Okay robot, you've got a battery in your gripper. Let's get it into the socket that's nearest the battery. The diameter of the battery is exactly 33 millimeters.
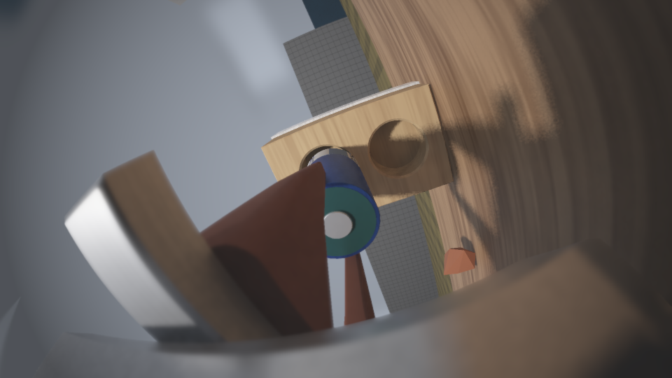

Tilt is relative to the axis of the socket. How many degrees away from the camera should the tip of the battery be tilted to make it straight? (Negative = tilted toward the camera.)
-4.5°
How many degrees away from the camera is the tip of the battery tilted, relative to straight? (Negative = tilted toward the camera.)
4.5°
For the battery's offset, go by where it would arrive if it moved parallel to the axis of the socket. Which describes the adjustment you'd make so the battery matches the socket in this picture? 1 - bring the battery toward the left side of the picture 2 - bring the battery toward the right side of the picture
1
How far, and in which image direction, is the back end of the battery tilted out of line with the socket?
4.9° to the right
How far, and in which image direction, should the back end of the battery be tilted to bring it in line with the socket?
4.9° to the left
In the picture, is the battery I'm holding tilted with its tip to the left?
Yes
